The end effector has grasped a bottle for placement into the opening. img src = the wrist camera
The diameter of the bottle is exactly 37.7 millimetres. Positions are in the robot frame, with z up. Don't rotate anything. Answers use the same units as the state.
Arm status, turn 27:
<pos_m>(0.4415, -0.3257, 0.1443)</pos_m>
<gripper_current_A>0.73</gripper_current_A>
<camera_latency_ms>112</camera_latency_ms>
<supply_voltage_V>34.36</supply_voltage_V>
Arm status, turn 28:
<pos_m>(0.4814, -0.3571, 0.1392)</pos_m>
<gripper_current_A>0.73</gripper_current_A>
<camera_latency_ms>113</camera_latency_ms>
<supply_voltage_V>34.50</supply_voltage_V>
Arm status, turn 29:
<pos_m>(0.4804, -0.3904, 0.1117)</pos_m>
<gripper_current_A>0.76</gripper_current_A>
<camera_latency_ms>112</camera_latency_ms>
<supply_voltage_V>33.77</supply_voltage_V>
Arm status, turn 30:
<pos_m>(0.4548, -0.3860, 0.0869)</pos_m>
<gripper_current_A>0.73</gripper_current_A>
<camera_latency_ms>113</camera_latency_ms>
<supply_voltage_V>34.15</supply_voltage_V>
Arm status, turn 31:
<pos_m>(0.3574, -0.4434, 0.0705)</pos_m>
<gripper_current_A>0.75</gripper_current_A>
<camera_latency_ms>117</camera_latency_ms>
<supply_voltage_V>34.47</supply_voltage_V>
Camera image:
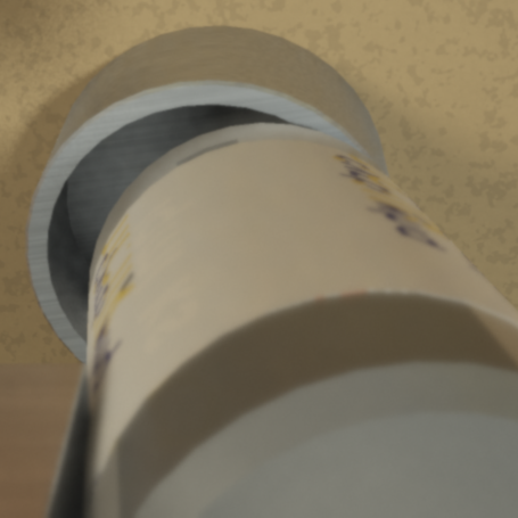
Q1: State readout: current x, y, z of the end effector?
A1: (0.3574, -0.4434, 0.0705)

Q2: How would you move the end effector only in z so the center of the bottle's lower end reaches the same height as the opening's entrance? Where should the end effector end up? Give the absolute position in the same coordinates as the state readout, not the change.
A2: (0.3574, -0.4434, 0.0652)

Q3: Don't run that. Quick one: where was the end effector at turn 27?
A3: (0.4415, -0.3257, 0.1443)

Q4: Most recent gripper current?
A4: 0.75 A
